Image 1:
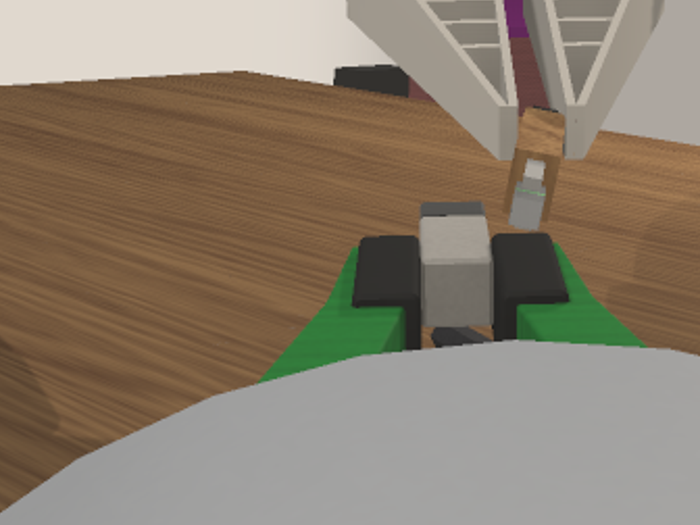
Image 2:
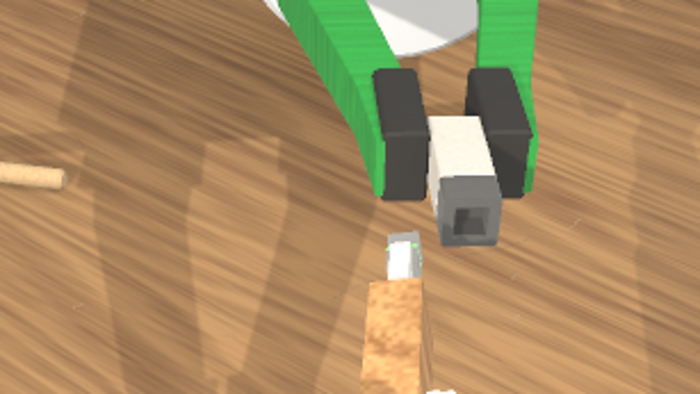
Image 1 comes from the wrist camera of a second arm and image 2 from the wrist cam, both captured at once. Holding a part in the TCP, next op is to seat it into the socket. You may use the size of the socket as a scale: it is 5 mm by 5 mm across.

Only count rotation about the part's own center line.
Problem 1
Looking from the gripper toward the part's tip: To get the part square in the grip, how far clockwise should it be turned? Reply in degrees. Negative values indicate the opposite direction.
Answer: 12
